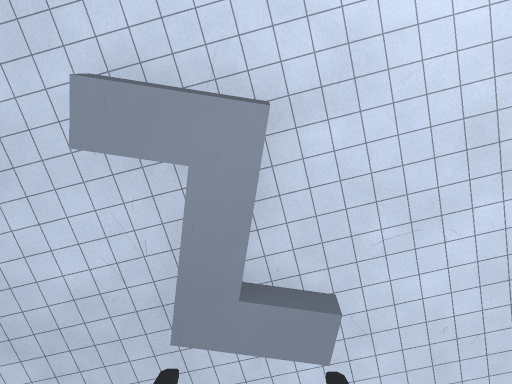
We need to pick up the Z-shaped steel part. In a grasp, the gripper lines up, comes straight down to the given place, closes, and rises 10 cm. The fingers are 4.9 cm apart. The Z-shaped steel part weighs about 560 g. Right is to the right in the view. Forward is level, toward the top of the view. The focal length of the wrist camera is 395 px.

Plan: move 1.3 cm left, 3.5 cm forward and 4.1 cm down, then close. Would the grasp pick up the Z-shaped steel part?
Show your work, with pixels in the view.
Open fingertips: [162, 228] and [282, 231]
Their height above the table: 0.4 cm
Way in: clear.
The fingers overlap it by 1.1 cm from their tips.
Width at the pads: 2.5 cm
Once gripped, the pads press on it about 5° from head-on.
Weight: about 560 g
Center of mass: [217, 229], 0.2 cm horizontally from the middle of where it's gripped
The pads can hold that.
Answer: Yes
